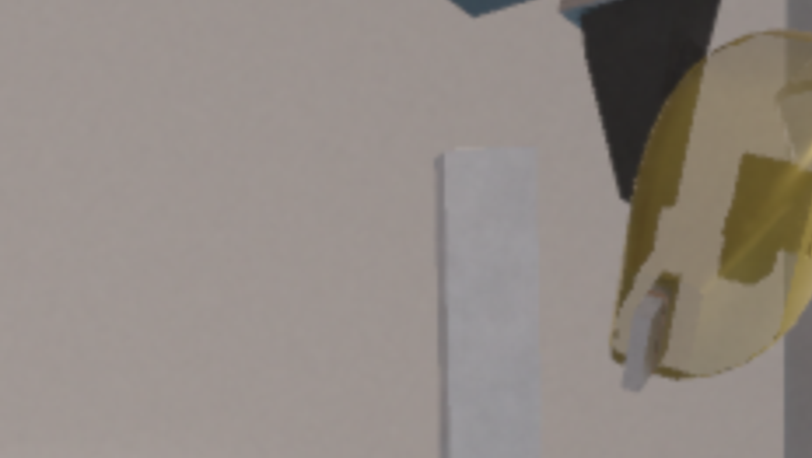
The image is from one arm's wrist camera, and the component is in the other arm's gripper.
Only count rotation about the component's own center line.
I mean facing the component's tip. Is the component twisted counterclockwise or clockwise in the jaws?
clockwise
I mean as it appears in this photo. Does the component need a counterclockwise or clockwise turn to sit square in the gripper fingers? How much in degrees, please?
counterclockwise, 29.4°
